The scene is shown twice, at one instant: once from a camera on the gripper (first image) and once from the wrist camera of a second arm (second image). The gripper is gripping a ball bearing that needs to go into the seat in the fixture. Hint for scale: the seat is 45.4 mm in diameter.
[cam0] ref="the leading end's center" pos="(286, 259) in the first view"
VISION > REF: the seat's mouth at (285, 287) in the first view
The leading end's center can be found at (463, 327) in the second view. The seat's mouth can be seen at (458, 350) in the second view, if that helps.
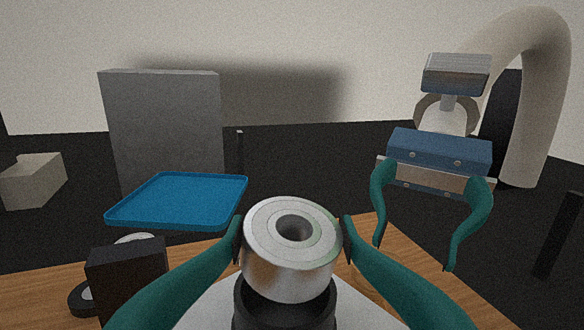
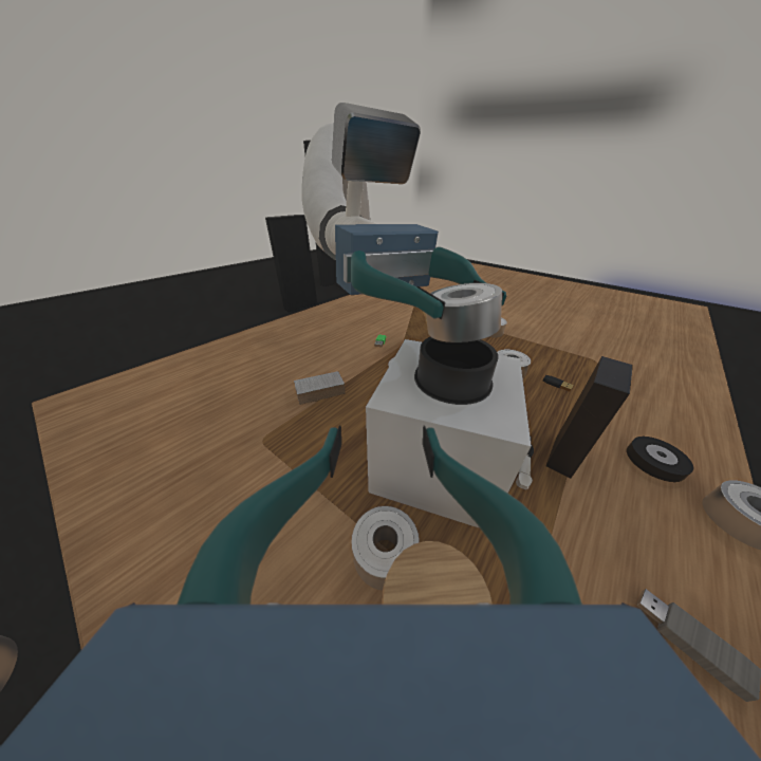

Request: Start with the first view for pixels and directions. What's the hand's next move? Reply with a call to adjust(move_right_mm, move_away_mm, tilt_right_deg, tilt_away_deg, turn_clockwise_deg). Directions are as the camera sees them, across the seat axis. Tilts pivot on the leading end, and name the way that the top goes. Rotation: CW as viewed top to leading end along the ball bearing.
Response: adjust(0.0, -0.1, -7, 10, 0)

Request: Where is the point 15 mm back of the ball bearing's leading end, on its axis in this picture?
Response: (291, 237)

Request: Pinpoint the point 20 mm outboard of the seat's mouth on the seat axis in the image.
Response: (286, 255)

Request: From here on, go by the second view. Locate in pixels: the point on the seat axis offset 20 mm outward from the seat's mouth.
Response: (463, 323)

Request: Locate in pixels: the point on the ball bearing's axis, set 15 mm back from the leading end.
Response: (462, 304)

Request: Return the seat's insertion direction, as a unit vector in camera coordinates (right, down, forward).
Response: [-0.01, 0.81, 0.59]

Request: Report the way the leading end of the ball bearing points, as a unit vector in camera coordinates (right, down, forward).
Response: [0.18, 0.84, 0.51]

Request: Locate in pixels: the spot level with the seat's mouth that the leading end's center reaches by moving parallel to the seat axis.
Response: (458, 350)

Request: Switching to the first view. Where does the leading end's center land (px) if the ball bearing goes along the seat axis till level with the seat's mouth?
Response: (285, 286)
